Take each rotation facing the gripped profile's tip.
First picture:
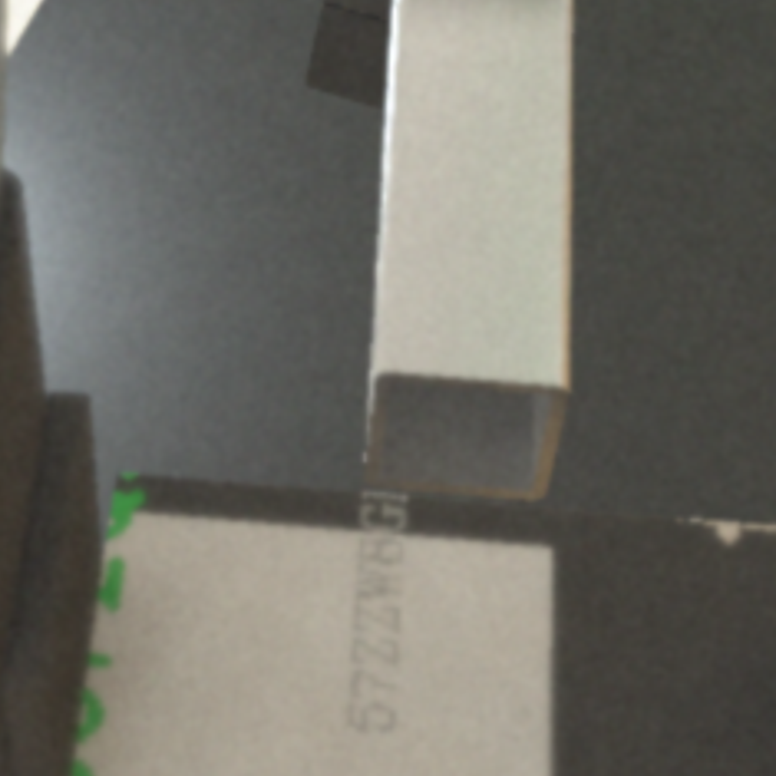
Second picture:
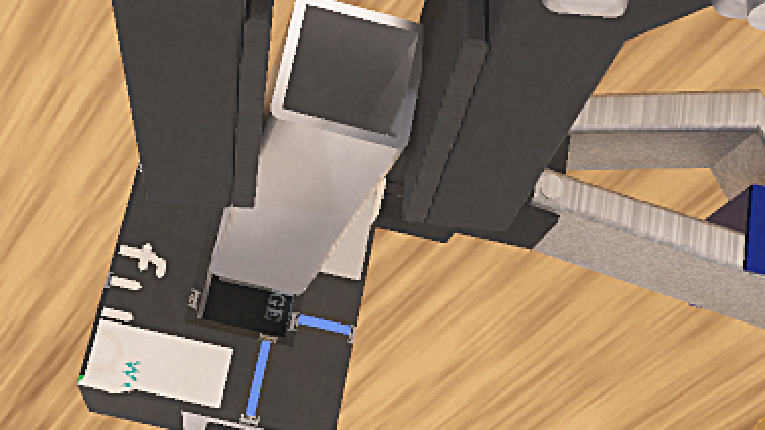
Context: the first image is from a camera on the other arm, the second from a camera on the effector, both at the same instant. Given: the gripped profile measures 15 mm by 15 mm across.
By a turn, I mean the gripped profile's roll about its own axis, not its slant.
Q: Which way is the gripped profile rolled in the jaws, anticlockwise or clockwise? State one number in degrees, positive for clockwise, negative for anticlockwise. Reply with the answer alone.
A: -8
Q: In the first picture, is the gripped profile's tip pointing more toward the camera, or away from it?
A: Toward
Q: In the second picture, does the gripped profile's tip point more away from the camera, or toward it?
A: Away
